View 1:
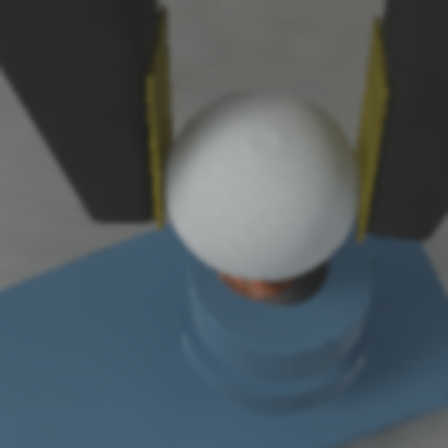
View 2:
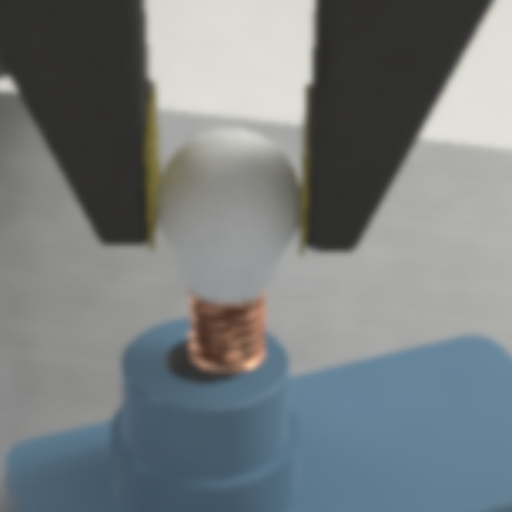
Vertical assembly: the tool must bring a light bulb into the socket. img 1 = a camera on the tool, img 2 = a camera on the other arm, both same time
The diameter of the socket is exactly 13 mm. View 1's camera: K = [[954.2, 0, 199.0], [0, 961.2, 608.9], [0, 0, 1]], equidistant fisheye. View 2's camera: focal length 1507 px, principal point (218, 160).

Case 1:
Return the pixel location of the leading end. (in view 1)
(258, 261)
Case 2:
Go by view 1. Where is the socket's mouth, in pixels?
(282, 263)
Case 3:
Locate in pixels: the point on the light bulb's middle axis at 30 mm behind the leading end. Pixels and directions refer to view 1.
(263, 168)
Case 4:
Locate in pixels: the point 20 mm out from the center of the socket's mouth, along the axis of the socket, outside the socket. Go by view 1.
(290, 193)
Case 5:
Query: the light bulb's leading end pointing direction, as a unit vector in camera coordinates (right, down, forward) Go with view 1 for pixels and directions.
[0.04, -0.01, 1.00]
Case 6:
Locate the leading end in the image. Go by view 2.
(226, 356)
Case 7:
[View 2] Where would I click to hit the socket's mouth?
(205, 359)
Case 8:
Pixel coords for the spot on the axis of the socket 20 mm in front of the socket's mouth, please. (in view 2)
(206, 247)
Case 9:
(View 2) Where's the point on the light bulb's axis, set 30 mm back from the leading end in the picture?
(229, 175)
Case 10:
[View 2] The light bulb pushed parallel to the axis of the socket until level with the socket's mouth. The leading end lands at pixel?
(226, 359)
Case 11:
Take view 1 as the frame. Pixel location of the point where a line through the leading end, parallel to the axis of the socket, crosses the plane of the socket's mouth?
(258, 263)
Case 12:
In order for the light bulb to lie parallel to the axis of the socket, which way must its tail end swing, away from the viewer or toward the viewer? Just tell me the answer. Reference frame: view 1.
away
